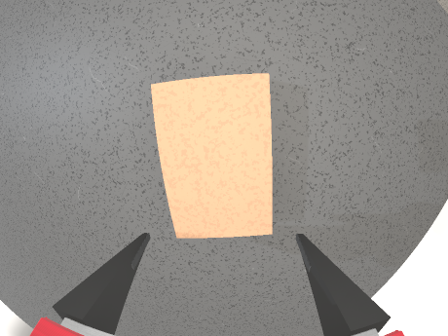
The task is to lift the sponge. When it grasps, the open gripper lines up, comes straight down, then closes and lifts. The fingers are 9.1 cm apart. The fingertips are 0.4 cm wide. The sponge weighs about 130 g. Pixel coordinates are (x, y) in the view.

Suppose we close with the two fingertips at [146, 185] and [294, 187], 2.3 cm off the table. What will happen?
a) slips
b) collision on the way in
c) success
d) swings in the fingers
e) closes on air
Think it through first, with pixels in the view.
Way in: clear.
The fingers overlap it by 0.4 cm from their tips.
Width at the pads: 6.2 cm
Once gripped, the pads press on it about 5° from head-on.
Weight: about 130 g
Center of mass: [217, 159], 1.5 cm horizontally from the middle of where it's gripped
The pads can hold that.
Answer: c
